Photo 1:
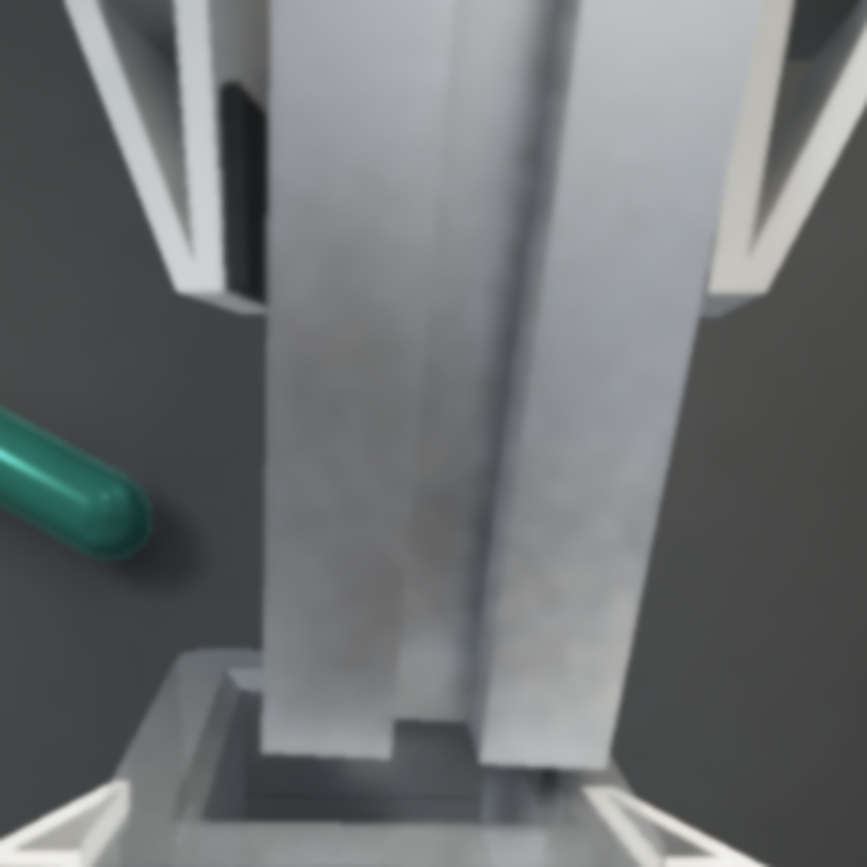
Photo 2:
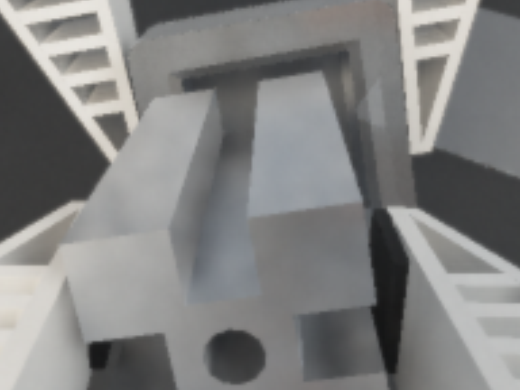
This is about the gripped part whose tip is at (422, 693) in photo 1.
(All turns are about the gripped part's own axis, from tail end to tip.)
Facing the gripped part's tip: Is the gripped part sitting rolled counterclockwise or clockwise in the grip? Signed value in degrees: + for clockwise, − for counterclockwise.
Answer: 11

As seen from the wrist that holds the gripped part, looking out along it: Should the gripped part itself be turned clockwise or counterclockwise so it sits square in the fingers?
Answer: Clockwise
